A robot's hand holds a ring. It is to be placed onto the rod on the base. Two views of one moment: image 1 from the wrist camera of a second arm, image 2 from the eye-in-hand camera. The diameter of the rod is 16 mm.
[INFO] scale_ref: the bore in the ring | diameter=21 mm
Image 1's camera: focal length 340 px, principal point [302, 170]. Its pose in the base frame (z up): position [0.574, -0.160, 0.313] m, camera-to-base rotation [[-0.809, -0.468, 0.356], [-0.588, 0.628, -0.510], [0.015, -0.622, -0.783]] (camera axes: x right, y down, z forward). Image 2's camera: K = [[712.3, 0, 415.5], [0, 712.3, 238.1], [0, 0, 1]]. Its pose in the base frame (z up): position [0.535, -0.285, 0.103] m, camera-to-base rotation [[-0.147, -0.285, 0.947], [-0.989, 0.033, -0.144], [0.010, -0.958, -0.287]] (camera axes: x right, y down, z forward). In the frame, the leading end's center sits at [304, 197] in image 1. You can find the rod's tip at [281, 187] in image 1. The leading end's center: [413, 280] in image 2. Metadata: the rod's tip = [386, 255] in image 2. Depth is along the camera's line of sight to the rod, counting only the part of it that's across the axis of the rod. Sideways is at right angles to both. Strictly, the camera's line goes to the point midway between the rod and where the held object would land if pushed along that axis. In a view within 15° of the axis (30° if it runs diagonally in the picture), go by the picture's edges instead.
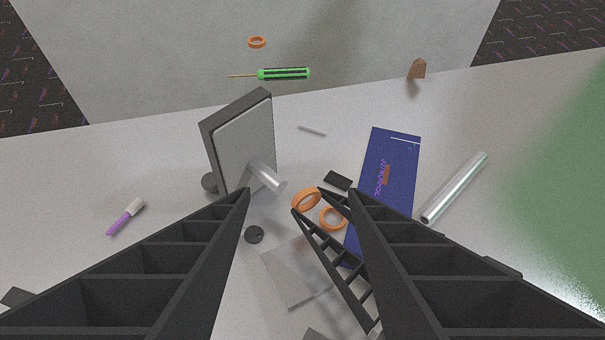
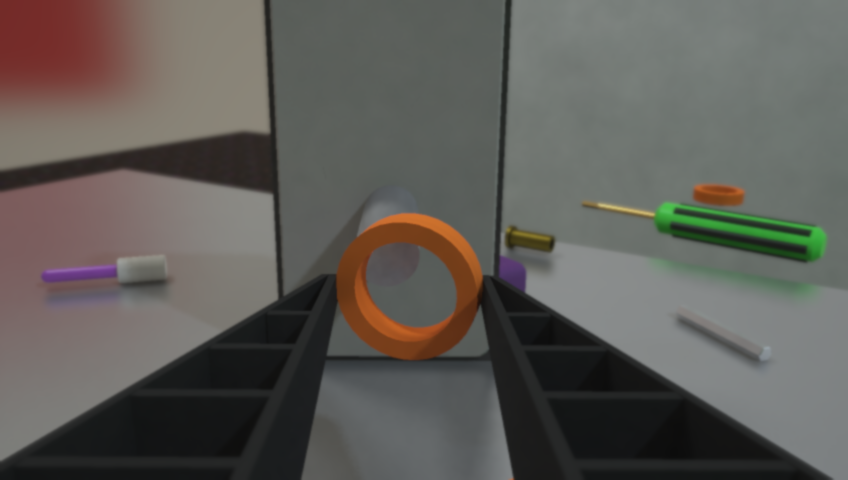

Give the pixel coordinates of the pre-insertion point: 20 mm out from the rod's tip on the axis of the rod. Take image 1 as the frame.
[296, 200]
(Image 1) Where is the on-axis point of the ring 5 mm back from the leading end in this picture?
[307, 201]
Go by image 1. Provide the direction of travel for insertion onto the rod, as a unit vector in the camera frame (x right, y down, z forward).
[-0.72, -0.55, 0.42]
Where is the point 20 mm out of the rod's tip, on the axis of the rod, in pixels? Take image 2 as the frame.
[383, 284]
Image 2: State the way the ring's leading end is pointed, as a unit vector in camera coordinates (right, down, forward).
[0.25, -0.29, 0.92]
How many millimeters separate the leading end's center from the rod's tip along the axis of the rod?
23.9 mm
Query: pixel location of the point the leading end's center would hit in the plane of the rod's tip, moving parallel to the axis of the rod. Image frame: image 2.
[413, 246]
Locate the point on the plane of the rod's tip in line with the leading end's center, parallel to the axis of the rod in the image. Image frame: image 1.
[286, 182]
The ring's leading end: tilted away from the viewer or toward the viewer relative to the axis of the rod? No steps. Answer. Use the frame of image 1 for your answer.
away
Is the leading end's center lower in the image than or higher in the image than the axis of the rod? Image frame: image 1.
higher
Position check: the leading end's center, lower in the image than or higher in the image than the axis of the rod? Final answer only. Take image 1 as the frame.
higher
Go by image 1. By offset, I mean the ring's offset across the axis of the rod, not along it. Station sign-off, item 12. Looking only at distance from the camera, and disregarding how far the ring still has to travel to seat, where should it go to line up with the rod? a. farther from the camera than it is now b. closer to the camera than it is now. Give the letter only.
b
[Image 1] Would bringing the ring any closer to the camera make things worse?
No
